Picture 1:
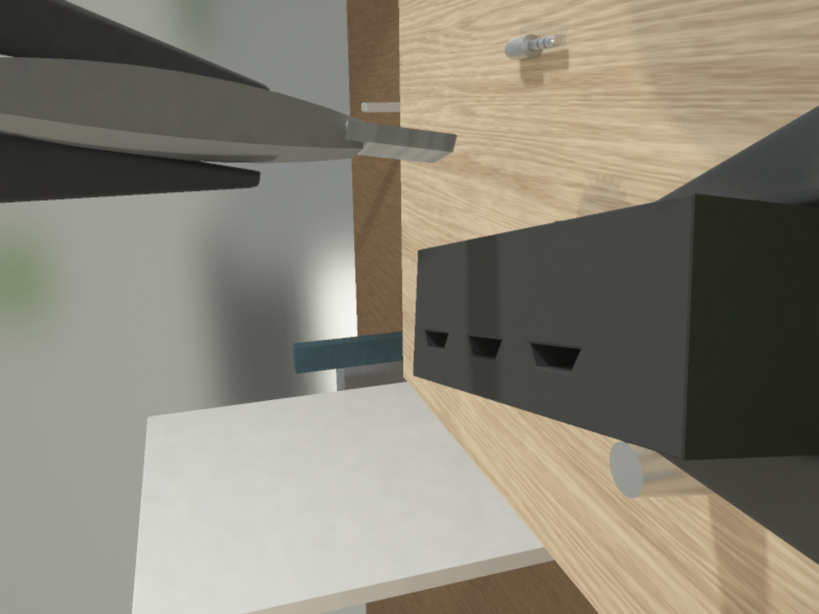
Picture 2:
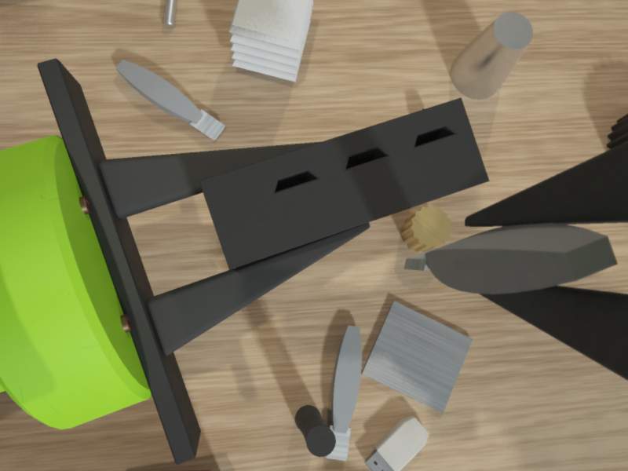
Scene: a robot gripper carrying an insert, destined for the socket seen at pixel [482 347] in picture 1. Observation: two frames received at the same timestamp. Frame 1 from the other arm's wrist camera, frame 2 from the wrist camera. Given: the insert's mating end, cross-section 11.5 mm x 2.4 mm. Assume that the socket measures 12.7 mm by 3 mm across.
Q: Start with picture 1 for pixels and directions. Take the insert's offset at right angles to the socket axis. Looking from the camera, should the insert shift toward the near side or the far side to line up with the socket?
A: Near side
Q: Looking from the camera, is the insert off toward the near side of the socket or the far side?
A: Far side
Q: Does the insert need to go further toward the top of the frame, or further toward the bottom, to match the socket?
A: Further toward the bottom
